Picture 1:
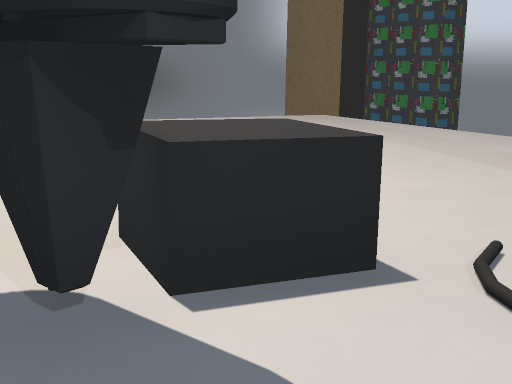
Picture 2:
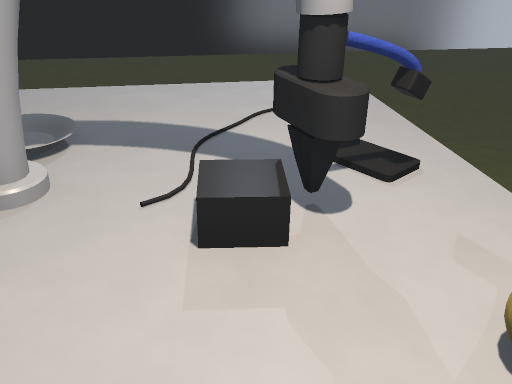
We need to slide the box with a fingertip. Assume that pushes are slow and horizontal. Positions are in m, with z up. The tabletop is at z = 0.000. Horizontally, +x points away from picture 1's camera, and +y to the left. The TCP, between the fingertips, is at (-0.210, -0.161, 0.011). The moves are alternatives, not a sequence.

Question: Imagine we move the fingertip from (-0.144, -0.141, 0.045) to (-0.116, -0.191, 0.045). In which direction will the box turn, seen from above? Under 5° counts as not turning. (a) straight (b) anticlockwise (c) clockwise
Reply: c

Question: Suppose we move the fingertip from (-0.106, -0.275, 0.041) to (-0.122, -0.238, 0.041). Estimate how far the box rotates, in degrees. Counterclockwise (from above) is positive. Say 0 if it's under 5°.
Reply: 0
